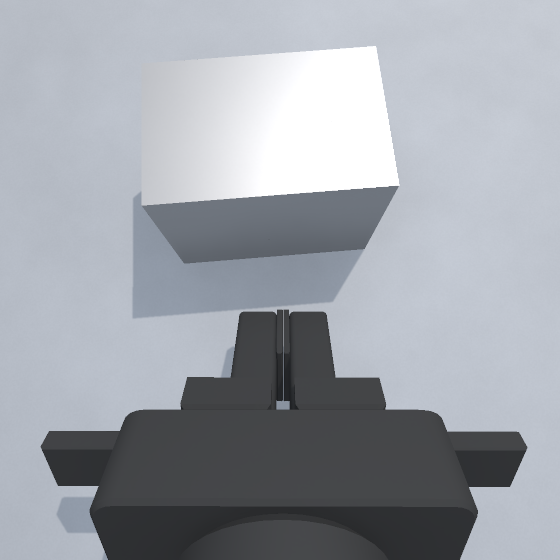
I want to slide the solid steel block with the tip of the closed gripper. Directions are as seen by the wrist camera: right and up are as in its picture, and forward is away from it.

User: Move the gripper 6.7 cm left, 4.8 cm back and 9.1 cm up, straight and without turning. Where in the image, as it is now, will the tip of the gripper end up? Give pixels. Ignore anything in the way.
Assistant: (40, 23)

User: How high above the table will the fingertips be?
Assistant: 8.7 cm

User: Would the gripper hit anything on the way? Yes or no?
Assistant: Yes

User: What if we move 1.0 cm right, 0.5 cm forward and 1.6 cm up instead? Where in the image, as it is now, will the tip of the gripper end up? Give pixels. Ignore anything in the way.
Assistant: (308, 290)

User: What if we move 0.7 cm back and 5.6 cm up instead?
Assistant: (283, 184)

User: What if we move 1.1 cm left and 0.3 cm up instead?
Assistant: (253, 325)

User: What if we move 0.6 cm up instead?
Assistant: (283, 316)

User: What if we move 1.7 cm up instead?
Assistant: (283, 290)
